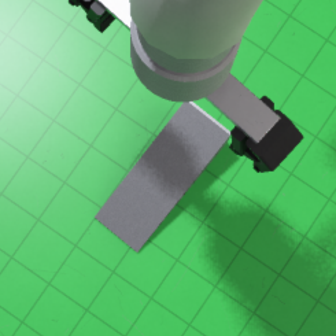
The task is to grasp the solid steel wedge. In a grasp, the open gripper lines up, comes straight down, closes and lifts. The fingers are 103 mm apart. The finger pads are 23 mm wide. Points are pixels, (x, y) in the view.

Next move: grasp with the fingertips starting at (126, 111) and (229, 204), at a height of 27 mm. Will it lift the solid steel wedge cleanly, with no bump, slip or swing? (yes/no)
yes
